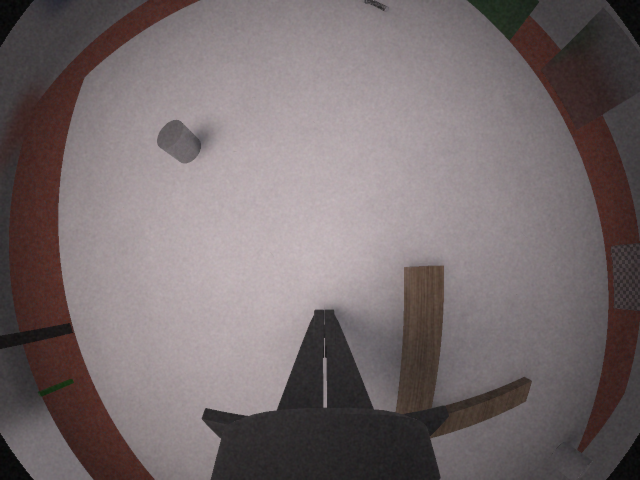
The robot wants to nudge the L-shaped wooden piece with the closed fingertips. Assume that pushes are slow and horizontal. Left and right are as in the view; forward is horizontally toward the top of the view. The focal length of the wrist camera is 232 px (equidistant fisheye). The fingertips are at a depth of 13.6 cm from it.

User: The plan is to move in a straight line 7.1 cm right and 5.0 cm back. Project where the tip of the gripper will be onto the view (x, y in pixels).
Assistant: (425, 377)

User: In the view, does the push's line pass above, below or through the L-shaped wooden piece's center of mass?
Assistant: Through it

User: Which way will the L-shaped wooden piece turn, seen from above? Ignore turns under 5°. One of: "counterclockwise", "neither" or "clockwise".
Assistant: neither

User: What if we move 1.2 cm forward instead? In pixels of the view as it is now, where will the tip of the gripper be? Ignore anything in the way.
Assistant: (324, 296)

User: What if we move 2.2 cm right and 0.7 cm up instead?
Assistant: (361, 317)
